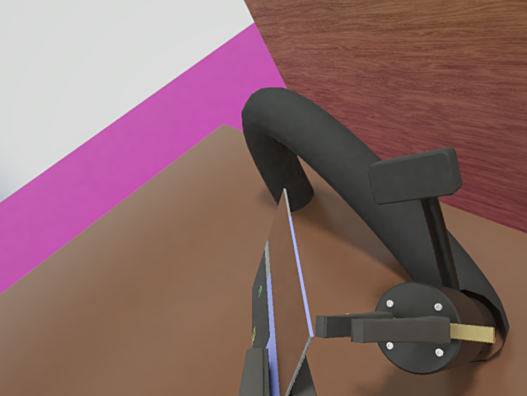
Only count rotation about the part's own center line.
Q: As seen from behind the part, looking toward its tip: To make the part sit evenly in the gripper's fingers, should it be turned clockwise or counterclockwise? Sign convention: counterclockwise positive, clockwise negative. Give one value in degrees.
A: 18
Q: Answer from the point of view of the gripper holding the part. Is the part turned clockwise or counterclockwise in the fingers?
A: Clockwise
